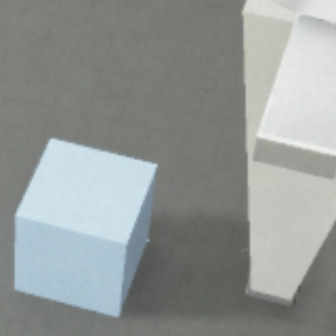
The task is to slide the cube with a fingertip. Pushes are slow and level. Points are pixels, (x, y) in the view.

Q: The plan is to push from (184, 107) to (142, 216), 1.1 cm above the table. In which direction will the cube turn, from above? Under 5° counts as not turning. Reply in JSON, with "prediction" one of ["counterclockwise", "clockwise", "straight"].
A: {"prediction": "clockwise"}
